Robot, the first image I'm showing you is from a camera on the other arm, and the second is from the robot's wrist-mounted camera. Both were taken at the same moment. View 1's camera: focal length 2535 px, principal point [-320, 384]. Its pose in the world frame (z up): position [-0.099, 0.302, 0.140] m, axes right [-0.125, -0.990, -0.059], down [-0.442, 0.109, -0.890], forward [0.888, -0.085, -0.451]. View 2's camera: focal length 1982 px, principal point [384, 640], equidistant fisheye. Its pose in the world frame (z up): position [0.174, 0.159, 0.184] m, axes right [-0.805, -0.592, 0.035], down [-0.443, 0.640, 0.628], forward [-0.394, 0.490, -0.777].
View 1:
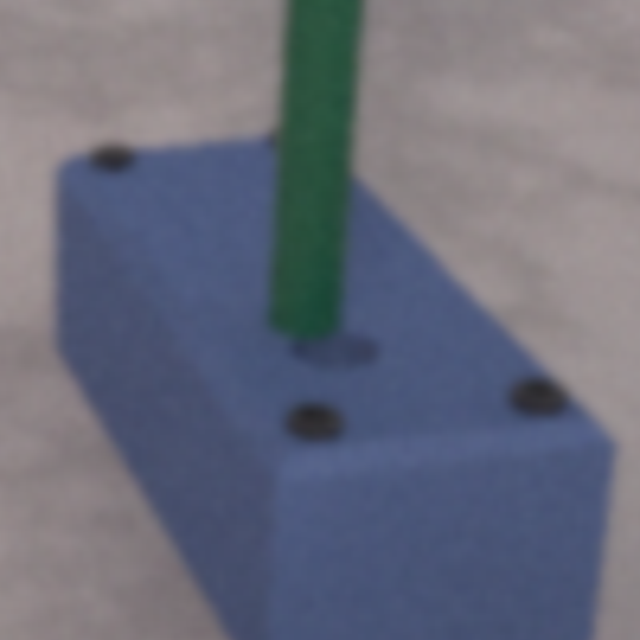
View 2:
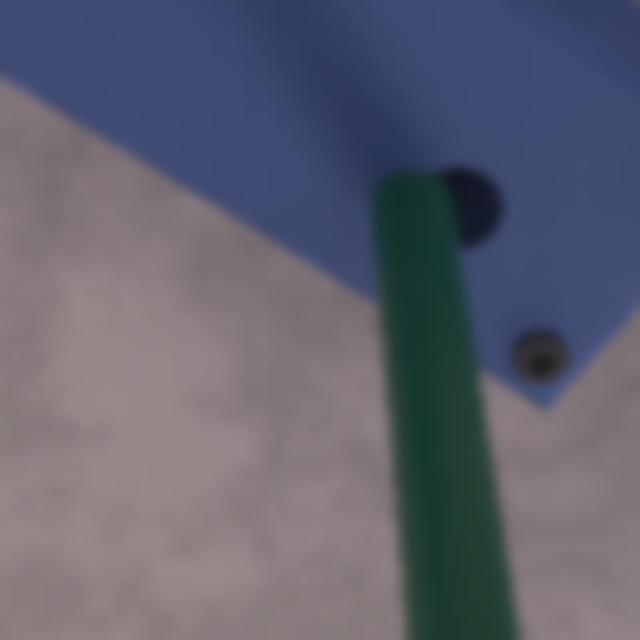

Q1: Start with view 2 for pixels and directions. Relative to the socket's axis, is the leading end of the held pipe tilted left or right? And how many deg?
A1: 0°

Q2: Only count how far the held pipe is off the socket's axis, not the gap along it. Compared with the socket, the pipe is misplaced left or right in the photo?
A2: Left

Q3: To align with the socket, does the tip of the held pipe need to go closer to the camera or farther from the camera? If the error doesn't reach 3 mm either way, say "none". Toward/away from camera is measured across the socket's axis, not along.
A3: none

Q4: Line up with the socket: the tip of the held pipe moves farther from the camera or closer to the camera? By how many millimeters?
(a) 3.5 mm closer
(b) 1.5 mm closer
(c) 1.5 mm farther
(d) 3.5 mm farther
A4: c

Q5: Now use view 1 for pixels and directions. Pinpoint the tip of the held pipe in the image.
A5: [304, 322]

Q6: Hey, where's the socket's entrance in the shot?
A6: [334, 349]

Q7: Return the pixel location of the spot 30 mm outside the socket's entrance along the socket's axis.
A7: [352, 62]

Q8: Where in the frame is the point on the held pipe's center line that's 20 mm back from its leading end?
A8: [316, 136]

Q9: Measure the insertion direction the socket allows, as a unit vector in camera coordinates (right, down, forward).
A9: [0.06, 0.89, 0.45]

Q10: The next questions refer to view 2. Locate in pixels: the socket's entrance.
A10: [457, 209]

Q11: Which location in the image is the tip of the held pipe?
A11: [411, 207]

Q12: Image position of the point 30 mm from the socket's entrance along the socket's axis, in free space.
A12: [483, 385]

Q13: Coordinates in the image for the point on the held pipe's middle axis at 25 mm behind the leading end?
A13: [428, 351]

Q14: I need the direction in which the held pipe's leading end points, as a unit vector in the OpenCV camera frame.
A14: [-0.04, -0.63, 0.78]

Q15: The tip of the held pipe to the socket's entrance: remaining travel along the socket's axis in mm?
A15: 1.4 mm

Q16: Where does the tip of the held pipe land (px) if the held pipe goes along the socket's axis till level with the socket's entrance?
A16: [410, 200]

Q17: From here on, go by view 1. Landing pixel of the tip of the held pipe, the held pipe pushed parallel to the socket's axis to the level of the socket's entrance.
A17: [303, 334]

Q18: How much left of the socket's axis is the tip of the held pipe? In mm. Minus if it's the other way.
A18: +3.0
